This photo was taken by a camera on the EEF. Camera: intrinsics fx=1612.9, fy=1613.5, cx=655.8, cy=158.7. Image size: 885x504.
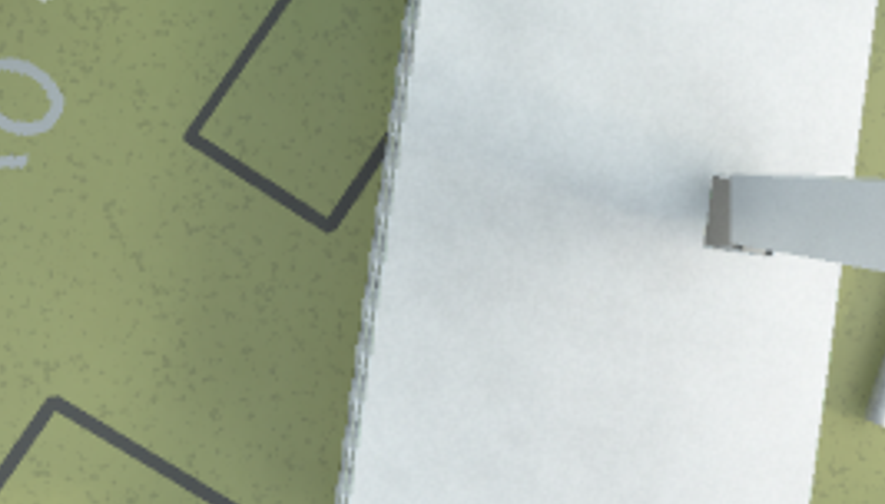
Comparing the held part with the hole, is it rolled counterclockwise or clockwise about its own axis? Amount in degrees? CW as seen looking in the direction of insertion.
8° counterclockwise
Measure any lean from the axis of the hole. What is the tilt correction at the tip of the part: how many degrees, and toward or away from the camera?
3° away from the camera
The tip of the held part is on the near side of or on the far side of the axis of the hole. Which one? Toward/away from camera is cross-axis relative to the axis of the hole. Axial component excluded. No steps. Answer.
far side
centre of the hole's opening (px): x=743, y=215
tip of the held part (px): x=763, y=208
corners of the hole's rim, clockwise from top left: x=713, y=174, x=782, y=184, x=773, y=256, x=704, y=246
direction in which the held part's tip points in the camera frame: [-0.27, -0.01, 0.96]
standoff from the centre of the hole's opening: 5 mm
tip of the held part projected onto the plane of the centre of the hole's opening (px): x=753, y=207
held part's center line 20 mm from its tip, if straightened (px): x=806, y=213
